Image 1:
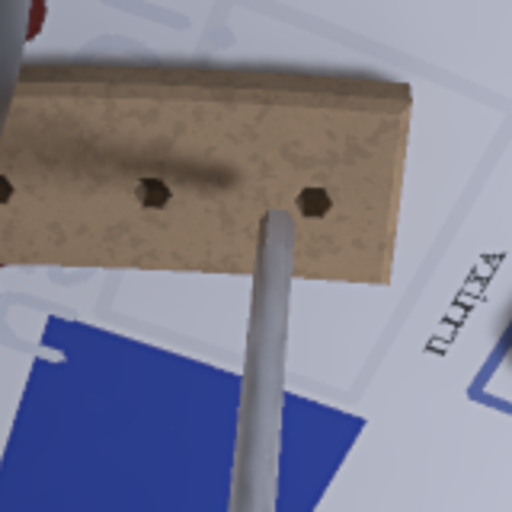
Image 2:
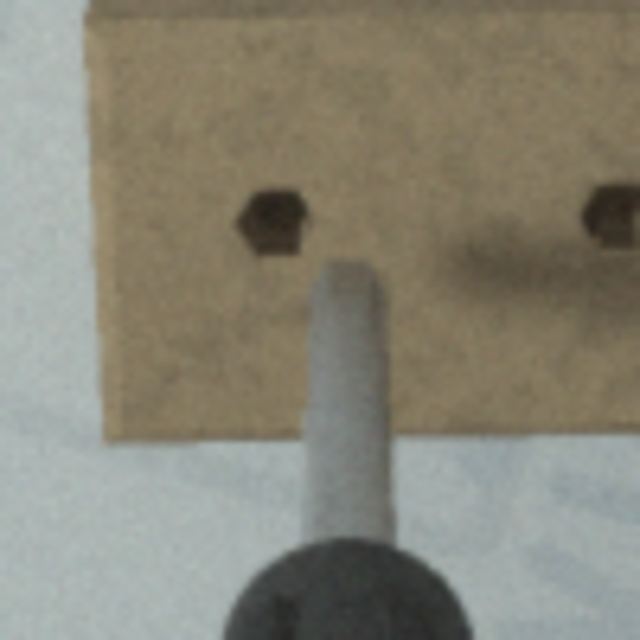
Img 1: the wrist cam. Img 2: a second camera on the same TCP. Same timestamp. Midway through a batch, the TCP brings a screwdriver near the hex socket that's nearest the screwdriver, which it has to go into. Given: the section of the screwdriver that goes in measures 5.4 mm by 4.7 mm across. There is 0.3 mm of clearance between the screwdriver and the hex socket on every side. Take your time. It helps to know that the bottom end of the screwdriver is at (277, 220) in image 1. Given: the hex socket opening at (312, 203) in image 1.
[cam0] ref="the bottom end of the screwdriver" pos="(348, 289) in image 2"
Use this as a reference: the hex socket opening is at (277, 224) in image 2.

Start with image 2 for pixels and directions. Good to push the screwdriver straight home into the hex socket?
Not yet. Tilt the screwdriver's tail end 5.7 degrees away from the viewer, pivoting on its tip. Shift the screwdriver 0.5 cm to the left and 0.1 cm toward the viewer. Then slide it straight in.
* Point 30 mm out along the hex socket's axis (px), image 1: (308, 304)
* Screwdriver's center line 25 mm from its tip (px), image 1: (268, 324)
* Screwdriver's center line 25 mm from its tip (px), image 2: (348, 401)
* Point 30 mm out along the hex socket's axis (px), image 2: (266, 391)
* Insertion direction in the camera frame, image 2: [-0.01, -0.31, 0.95]
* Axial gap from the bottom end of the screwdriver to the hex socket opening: 0.9 cm
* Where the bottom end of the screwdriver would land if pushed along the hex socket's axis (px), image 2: (348, 241)
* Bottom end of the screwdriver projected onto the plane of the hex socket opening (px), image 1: (279, 192)
